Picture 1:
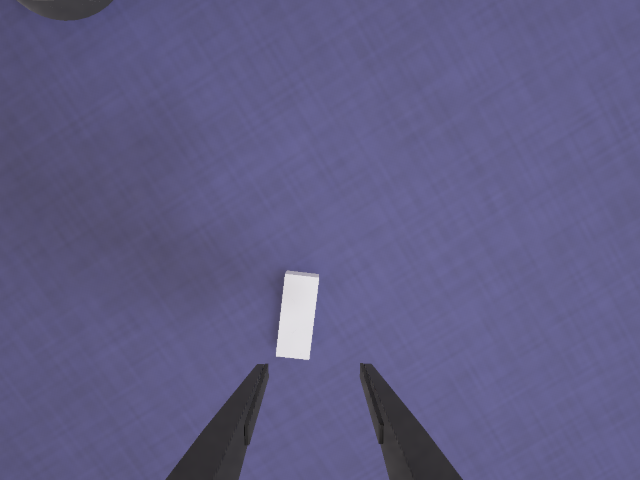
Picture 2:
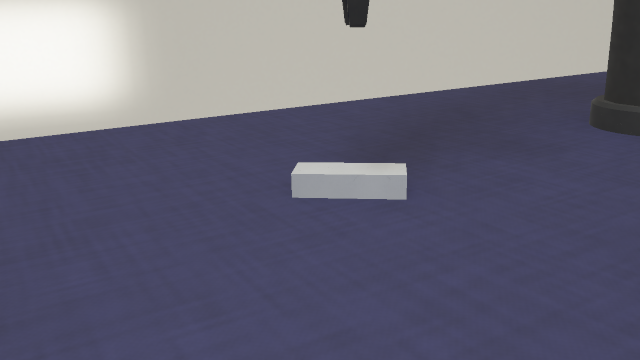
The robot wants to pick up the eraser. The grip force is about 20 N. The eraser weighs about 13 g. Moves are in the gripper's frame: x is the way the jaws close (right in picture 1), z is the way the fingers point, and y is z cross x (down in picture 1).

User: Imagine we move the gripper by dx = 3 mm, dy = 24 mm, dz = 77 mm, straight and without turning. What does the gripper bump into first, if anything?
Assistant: The eraser

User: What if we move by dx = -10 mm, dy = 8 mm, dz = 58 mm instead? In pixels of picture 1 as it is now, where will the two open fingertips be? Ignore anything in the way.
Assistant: (267, 333) and (329, 333)

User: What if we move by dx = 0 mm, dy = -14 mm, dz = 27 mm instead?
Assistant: (276, 317) and (351, 317)

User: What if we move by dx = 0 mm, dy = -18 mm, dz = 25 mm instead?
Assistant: (276, 310) and (352, 309)

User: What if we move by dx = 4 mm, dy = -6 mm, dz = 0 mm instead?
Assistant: (277, 356) and (368, 355)

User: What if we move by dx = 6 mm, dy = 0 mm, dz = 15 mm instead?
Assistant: (287, 353) and (367, 353)

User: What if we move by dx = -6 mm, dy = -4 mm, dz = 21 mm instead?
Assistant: (263, 340) and (341, 340)

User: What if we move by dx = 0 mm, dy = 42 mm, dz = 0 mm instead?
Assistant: (269, 463) and (358, 462)
